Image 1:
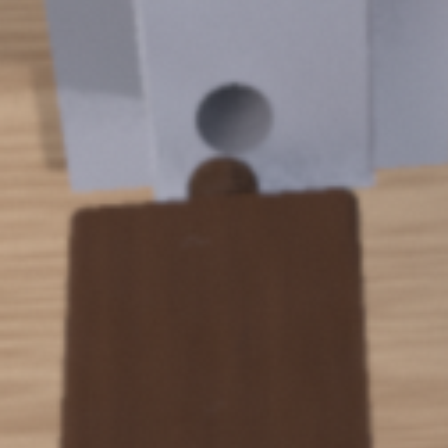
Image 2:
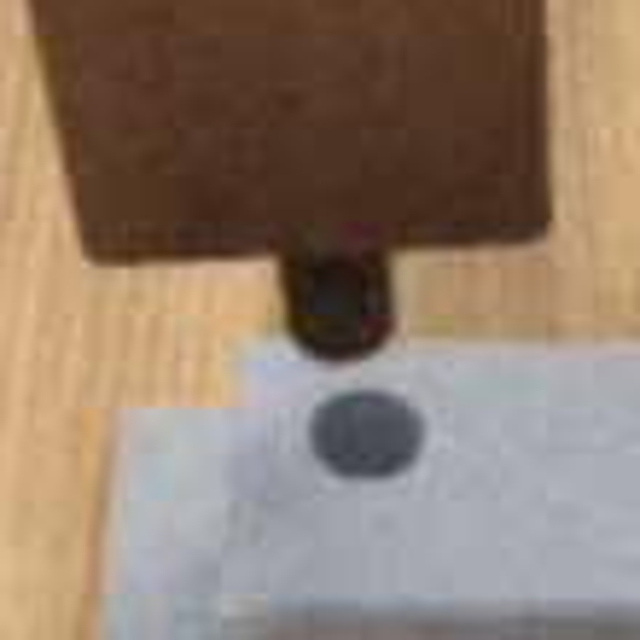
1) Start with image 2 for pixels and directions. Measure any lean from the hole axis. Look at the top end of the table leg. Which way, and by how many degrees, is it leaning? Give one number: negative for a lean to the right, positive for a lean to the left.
+4.4°

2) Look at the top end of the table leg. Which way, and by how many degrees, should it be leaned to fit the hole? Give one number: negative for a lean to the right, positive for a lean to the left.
-4.4°

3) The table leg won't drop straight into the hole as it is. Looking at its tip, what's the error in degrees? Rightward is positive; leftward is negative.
+4.4°

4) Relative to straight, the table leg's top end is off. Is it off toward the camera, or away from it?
away

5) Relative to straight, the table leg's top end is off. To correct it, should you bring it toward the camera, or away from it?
toward

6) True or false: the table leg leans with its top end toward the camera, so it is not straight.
False

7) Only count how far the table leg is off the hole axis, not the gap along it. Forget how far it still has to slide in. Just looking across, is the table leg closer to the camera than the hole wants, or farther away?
farther away

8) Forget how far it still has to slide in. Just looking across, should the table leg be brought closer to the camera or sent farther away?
closer

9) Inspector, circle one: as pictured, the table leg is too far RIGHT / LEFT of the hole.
Left
